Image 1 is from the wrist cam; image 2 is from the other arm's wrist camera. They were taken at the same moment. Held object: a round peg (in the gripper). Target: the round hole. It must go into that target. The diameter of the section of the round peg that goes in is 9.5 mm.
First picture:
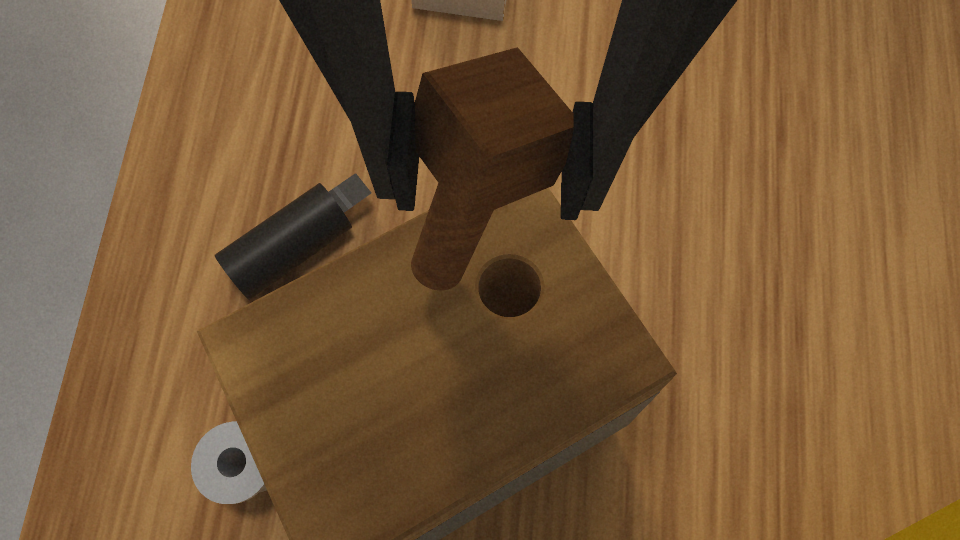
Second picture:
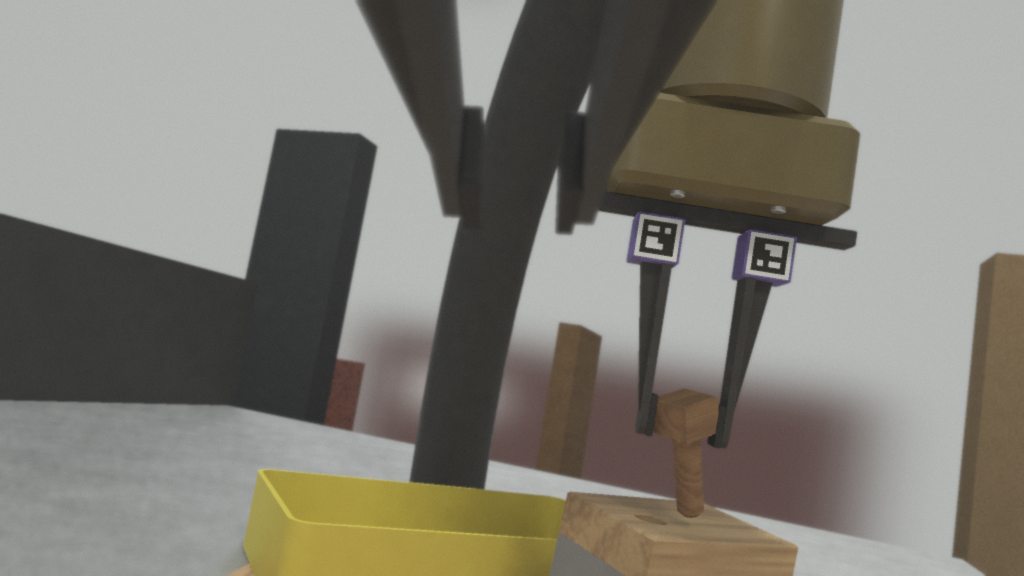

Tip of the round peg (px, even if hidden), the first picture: (435, 272)
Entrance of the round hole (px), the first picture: (509, 286)
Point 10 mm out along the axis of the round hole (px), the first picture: (510, 266)
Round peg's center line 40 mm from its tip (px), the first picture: (498, 118)
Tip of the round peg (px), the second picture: (690, 513)
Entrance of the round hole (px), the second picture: (650, 518)
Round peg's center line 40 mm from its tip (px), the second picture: (685, 407)
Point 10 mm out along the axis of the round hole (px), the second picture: (656, 491)
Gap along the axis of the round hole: 4.9 mm
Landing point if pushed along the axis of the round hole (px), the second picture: (687, 527)
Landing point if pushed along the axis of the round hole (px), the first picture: (437, 282)
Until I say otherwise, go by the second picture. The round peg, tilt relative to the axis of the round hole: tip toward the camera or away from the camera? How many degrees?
Away, 15°
